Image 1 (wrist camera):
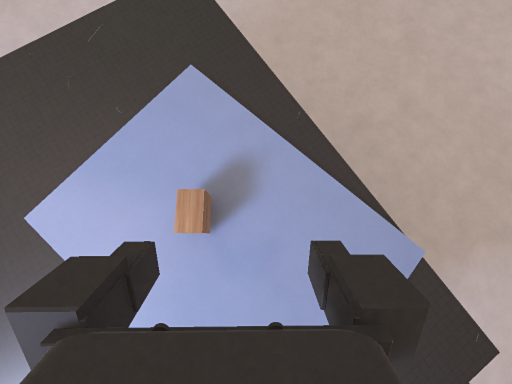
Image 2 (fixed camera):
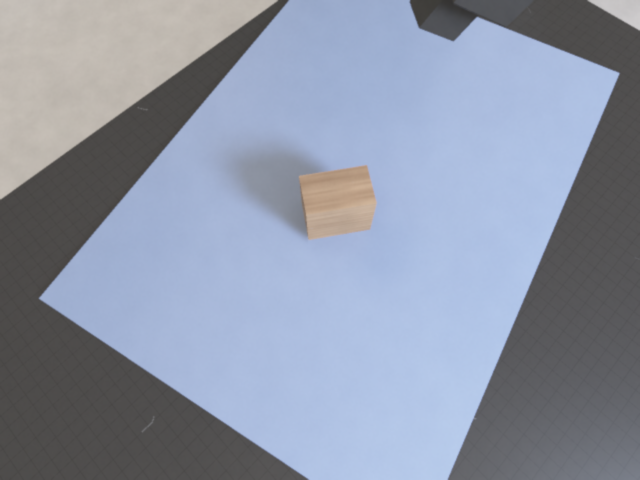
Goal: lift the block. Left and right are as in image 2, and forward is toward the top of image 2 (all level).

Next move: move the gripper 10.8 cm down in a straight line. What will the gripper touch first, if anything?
Nothing
